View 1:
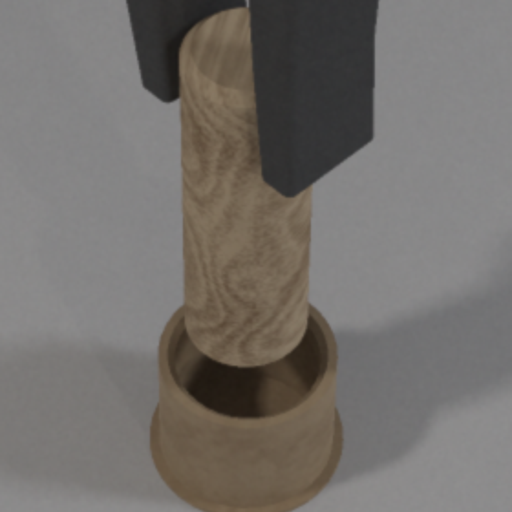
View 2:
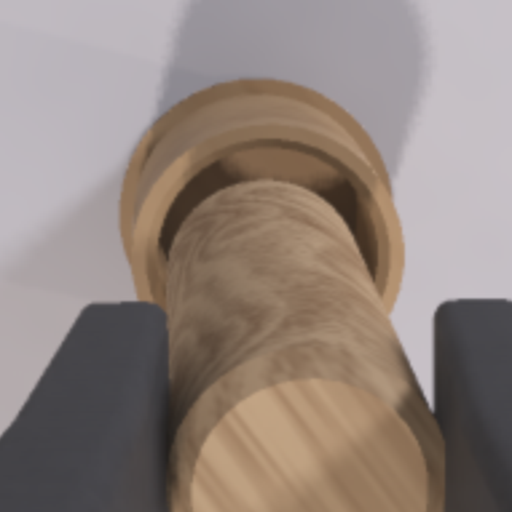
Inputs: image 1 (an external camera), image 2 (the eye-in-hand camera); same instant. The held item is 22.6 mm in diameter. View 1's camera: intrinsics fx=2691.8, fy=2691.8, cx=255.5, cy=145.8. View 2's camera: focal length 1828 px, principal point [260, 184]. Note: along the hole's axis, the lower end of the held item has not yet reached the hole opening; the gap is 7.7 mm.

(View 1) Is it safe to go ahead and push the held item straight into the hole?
Yes. It's lined up and straight, so slide it straight in.
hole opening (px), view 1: [247, 353]
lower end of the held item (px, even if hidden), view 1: [245, 323]
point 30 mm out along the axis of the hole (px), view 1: [249, 252]
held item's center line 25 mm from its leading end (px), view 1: [246, 237]
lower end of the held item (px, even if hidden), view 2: [262, 270]
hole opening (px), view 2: [268, 258]
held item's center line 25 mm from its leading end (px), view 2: [274, 326]
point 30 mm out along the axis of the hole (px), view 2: [285, 323]
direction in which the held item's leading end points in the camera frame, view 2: [-0.05, -0.19, 0.98]
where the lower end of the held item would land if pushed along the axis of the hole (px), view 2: [259, 255]
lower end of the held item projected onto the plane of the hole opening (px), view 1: [245, 348]
